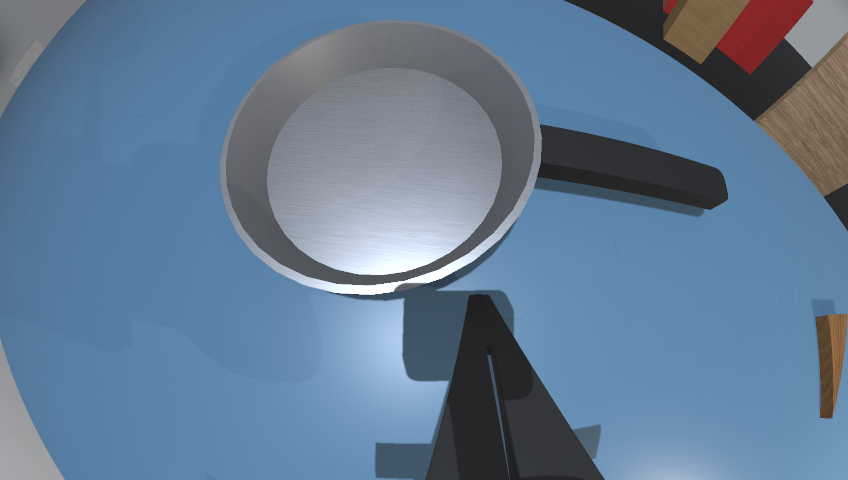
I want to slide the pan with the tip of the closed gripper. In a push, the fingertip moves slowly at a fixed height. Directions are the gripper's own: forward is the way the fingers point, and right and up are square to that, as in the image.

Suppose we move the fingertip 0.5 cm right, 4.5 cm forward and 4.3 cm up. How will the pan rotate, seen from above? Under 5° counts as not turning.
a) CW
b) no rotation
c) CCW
c

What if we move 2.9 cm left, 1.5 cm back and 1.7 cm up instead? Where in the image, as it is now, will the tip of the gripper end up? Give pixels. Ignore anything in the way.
[409, 290]
